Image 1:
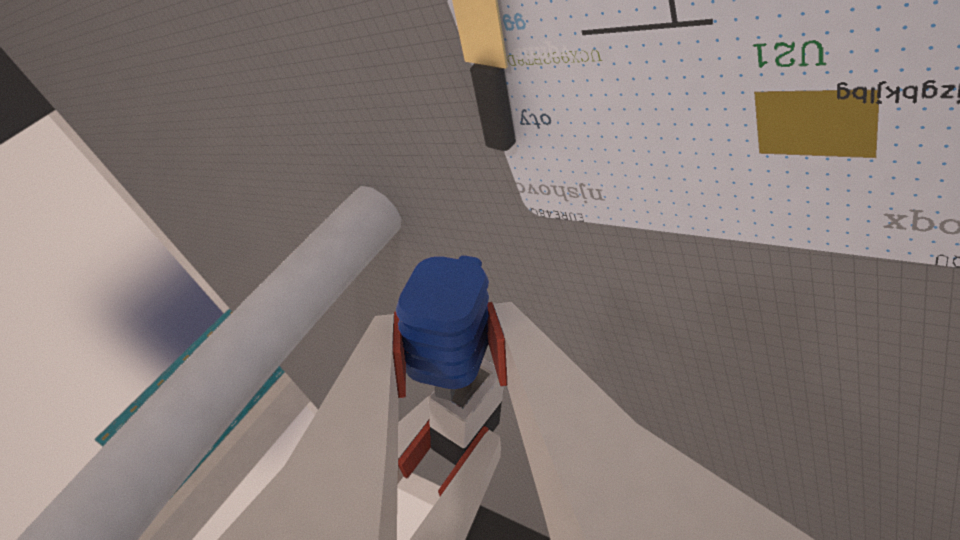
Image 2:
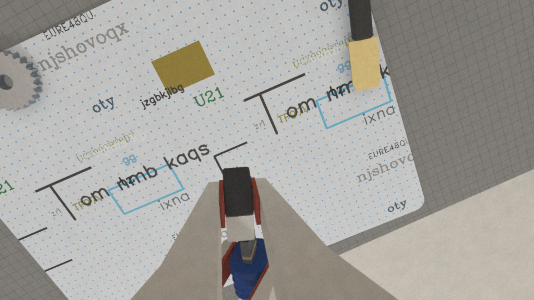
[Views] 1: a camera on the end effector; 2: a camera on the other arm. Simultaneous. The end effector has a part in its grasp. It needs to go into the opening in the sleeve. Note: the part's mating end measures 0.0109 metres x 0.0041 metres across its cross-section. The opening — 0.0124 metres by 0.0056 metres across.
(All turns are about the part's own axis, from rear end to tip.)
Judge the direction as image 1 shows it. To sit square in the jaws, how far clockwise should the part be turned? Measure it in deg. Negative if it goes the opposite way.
-23
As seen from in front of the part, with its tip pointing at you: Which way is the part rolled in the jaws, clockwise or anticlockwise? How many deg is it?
Anticlockwise, 23°
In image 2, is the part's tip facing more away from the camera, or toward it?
Toward
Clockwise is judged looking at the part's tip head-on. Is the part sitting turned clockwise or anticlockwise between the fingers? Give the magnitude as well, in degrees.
Anticlockwise, 23°
